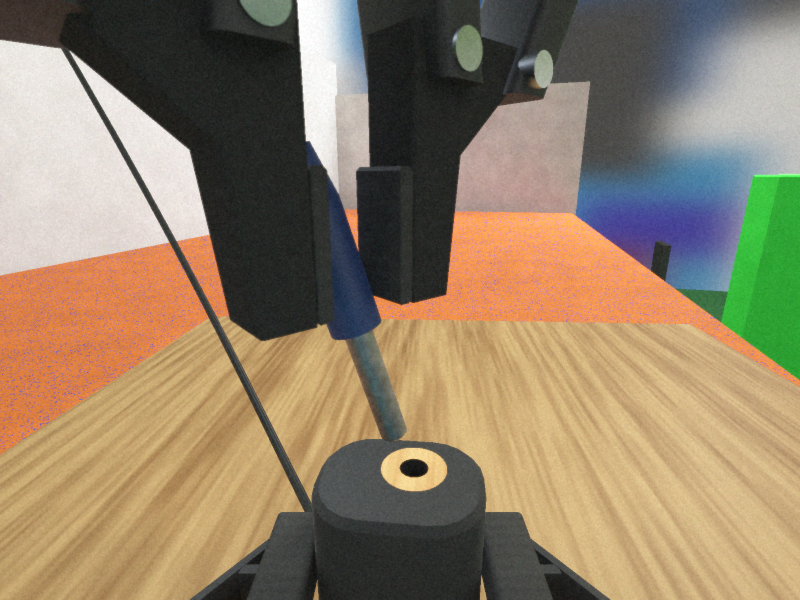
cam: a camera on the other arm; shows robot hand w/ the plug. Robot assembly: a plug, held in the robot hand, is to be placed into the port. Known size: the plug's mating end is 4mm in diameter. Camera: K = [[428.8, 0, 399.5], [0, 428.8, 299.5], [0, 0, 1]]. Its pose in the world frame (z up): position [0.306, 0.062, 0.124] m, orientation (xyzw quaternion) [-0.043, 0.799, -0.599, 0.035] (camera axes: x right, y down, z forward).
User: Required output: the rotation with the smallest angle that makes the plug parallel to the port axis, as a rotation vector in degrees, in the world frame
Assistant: [3, -17, 0]
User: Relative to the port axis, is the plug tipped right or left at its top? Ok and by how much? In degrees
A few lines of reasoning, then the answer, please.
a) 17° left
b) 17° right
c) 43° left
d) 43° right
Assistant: Lower end at (395, 435)
20 mm back along its center line: (351, 314)
If it were straight, that would be at (394, 307)
The difference has a component of 42.7 px left
At about 7.39 px/mm, that's 42.7 / 7.39 = 5.8 mm
Its top leans asin(5.8 / 20) = 17° that way, so its lower end points right
So: a
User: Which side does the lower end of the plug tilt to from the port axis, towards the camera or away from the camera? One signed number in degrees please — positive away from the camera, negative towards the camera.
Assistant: 2
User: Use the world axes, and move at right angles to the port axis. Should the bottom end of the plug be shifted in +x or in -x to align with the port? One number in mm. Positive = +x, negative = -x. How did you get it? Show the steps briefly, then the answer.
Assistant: Move right ≈ 2.9 mm, along [-1.00, -0.10, 0.00]
Move away from the camera ≈ 2.5 mm, along [0.10, -1.00, 0.00]
x: 2.9 × -1.0 + 2.5 × 0.1 = -2.6 mm
So: -2.6
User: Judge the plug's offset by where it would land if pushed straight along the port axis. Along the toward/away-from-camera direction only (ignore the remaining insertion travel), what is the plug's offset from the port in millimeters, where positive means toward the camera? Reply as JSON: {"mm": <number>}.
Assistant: {"mm": 2.5}
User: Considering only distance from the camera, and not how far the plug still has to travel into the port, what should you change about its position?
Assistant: Move it farther from the camera
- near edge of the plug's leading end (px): (395, 441)
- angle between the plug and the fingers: 17°
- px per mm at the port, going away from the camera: 4.1
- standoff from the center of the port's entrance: 7.6 mm
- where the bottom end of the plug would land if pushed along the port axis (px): (395, 478)
